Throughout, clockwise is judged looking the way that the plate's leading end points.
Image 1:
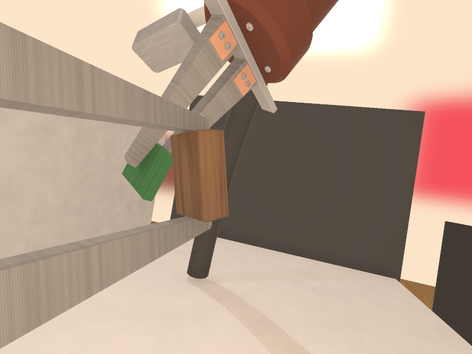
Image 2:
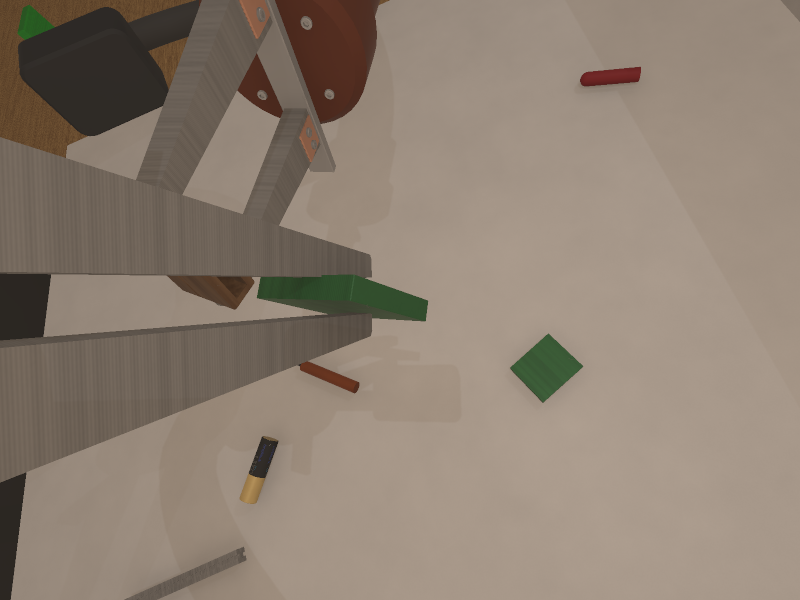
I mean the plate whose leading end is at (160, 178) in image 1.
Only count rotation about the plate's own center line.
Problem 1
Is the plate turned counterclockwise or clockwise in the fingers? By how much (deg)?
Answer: 13 degrees clockwise

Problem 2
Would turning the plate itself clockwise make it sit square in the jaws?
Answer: No

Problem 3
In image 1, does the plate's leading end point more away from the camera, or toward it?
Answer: Toward

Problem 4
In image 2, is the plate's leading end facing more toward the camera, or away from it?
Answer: Away
